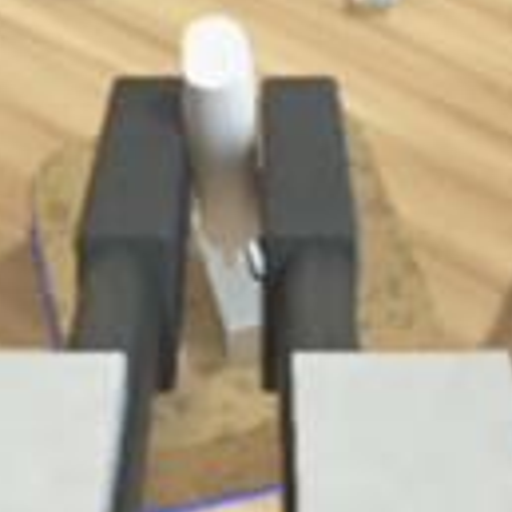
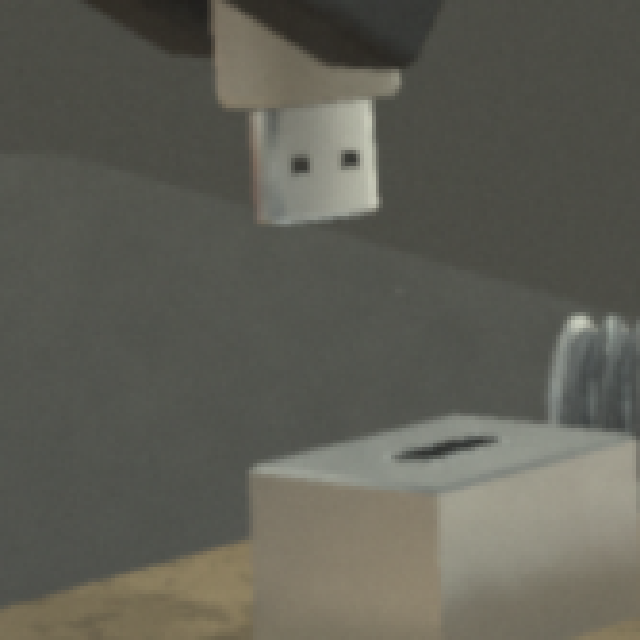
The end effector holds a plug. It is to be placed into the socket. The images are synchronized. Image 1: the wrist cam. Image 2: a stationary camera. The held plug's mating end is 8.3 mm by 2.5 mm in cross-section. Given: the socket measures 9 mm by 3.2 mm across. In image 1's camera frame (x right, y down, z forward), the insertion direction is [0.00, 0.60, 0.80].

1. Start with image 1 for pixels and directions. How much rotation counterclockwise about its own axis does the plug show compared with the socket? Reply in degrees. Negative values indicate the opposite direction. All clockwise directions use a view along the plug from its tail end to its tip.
-16
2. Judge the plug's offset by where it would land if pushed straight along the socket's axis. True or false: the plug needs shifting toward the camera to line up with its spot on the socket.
False
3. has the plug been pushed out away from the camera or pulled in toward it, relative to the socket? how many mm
pulled in toward the camera, 7 mm
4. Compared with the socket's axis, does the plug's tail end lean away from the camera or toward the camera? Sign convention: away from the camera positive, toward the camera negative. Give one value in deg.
-1
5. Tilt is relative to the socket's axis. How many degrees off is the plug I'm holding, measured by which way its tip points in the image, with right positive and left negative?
3°
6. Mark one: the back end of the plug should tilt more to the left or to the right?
right
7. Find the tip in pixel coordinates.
[233, 243]
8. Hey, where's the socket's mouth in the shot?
[257, 257]
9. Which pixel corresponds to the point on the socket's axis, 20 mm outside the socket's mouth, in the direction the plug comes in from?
[257, 174]
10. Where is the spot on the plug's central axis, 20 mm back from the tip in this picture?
[224, 155]
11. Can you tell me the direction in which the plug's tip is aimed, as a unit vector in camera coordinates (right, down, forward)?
[0.04, 0.59, 0.81]
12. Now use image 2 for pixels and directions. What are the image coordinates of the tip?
[317, 217]
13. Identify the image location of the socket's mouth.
[446, 448]
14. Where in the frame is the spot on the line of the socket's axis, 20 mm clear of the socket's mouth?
[437, 116]
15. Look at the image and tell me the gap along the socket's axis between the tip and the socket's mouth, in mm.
14
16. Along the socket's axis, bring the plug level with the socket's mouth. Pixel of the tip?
[324, 457]
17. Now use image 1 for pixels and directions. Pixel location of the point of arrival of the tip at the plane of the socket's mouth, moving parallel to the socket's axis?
[235, 300]
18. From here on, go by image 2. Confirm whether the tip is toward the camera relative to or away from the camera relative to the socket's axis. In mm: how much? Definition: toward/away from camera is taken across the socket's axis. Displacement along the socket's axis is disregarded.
1 mm toward
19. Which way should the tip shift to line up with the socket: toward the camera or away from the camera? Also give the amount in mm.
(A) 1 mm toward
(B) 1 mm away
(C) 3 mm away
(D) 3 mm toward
B
